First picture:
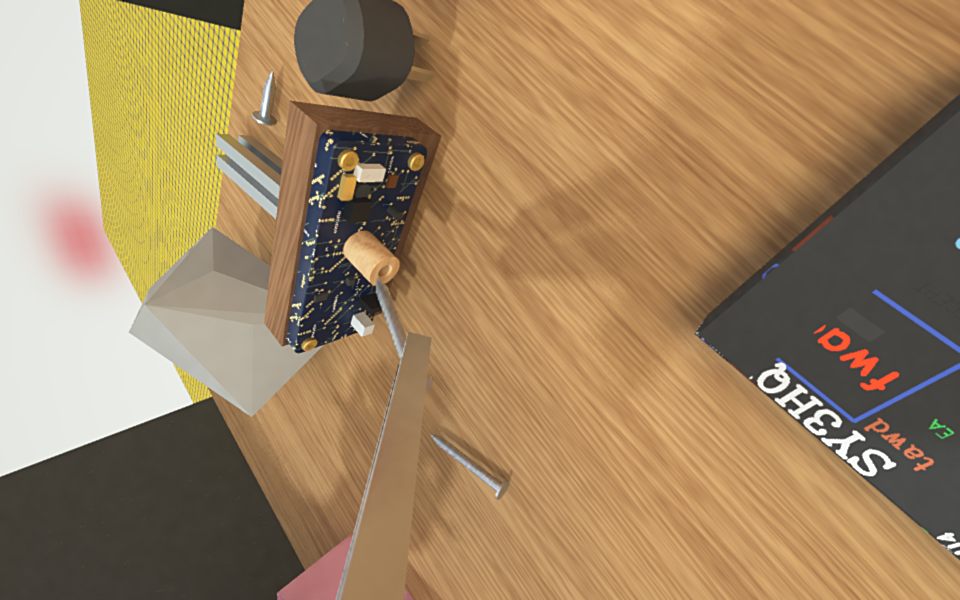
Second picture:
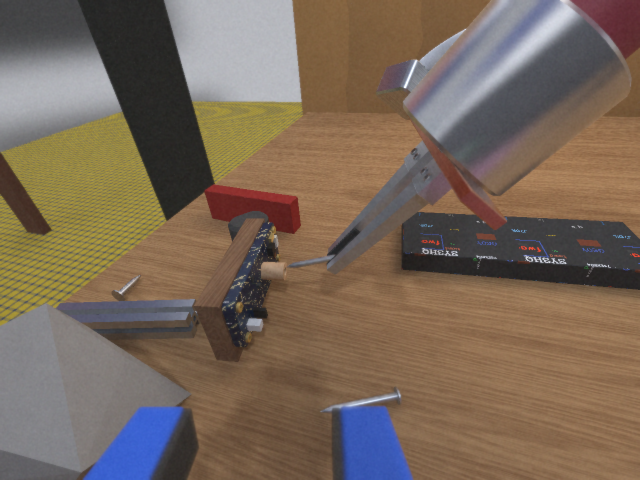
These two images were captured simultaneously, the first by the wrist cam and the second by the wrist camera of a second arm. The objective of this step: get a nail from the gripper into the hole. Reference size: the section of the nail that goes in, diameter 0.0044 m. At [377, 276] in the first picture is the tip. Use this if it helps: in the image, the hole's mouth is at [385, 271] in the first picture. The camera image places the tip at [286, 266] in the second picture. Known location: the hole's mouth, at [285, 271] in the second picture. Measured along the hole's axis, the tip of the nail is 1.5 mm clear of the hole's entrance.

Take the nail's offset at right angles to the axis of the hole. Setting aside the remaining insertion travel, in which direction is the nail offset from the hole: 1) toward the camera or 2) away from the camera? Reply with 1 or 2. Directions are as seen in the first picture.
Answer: 1
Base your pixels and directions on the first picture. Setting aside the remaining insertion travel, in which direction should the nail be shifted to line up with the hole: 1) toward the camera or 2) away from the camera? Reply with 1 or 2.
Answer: 2
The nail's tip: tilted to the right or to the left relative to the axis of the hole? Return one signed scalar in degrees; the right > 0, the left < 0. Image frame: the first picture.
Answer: 18
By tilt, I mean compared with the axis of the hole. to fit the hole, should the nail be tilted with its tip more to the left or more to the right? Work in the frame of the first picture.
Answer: left
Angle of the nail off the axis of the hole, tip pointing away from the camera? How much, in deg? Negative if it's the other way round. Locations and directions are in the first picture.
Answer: 11
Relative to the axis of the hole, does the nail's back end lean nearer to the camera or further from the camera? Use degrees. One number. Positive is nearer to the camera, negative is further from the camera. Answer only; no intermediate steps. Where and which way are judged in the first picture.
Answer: 11
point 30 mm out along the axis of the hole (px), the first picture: [437, 324]
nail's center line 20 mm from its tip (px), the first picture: [392, 319]
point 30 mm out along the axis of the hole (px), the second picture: [325, 273]
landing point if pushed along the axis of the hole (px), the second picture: [284, 266]
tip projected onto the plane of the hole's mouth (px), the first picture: [374, 274]
